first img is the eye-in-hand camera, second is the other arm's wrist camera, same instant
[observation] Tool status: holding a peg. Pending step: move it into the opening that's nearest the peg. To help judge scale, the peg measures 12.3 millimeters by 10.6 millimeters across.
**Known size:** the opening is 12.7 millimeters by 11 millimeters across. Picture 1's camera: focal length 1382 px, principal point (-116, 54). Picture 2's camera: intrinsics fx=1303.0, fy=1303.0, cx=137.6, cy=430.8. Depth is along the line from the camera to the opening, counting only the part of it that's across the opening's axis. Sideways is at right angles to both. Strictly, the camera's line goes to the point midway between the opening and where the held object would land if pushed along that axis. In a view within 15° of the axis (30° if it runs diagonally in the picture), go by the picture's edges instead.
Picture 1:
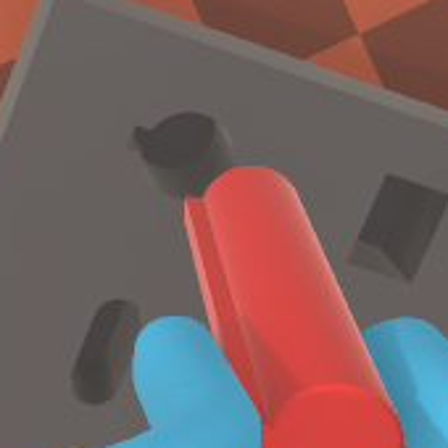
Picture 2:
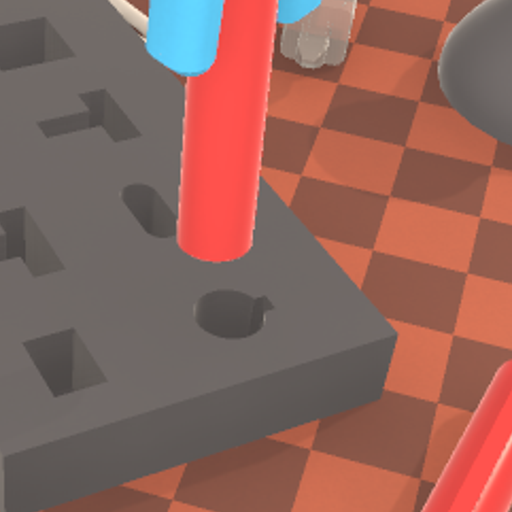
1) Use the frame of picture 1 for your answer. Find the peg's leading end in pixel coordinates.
(249, 209)
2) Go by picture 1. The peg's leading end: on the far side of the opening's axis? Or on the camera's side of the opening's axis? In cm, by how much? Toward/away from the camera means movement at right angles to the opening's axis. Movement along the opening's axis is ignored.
far side, 0.33 cm
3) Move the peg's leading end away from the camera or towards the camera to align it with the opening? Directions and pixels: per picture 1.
towards
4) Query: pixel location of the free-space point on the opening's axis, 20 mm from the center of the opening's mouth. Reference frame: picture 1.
(218, 211)
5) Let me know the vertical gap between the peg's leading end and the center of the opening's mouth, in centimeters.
1.54 cm
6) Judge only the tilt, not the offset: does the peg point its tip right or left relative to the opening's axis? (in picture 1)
right
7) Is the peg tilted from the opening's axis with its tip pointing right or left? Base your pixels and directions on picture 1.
right
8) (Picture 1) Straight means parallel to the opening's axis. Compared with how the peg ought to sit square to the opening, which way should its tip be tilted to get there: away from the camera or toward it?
Away from the camera
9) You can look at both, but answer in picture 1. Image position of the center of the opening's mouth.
(187, 156)
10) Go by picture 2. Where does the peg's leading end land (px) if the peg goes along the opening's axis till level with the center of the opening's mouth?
(203, 322)
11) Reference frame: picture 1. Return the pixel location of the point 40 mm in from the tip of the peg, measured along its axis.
(321, 409)
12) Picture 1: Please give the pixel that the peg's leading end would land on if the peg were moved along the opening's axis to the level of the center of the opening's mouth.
(223, 166)
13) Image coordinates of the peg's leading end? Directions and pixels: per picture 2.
(214, 242)
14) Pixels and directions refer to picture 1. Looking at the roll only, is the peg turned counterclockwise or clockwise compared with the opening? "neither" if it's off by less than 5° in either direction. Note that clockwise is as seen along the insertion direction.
counterclockwise
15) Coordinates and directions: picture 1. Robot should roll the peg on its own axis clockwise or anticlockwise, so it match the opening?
clockwise
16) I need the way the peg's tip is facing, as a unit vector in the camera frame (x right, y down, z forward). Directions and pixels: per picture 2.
[-0.03, 0.75, 0.67]
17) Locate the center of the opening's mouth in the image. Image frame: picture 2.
(229, 313)
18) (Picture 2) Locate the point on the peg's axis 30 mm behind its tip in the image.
(231, 42)
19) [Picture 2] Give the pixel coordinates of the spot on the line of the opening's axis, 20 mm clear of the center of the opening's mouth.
(244, 208)
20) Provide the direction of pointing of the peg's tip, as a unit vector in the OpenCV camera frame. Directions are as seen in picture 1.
[0.10, -0.30, 0.95]
